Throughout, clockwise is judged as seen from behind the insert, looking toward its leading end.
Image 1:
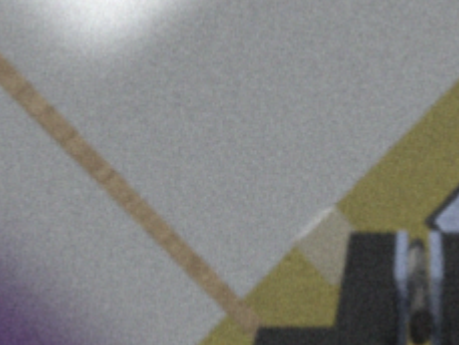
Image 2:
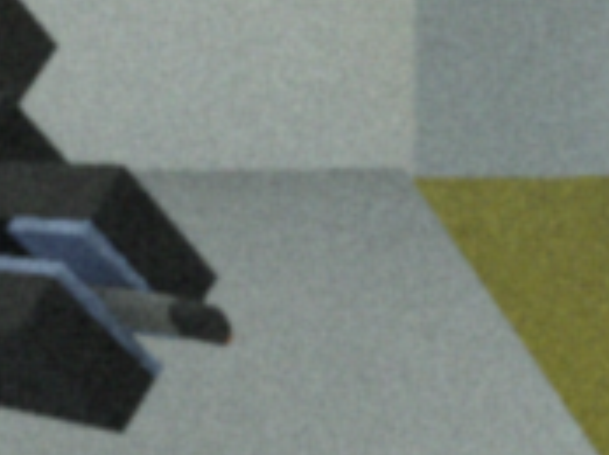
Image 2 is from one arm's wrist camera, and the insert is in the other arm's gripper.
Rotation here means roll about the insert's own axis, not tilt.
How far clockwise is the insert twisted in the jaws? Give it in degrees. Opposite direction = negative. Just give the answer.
8
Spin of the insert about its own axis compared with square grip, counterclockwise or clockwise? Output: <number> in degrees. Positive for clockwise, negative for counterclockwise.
8
